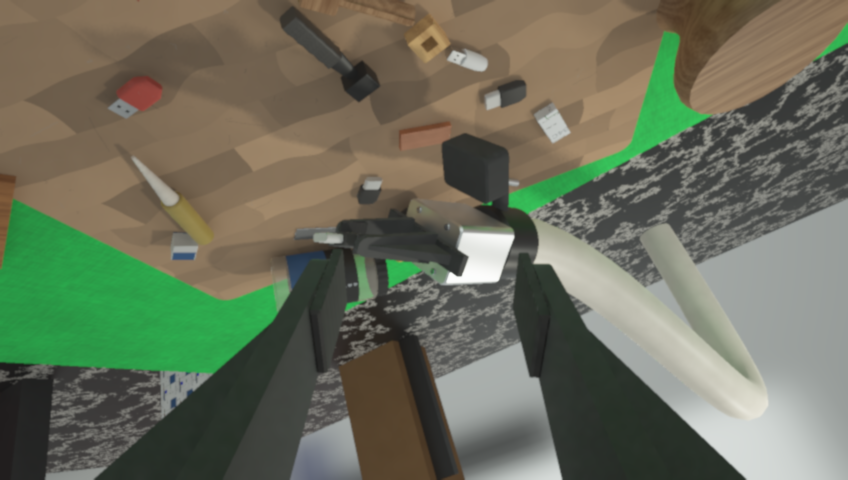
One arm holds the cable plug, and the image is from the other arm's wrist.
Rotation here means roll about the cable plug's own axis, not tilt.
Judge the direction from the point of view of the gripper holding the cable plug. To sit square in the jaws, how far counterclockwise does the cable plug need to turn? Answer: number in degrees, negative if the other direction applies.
25.6
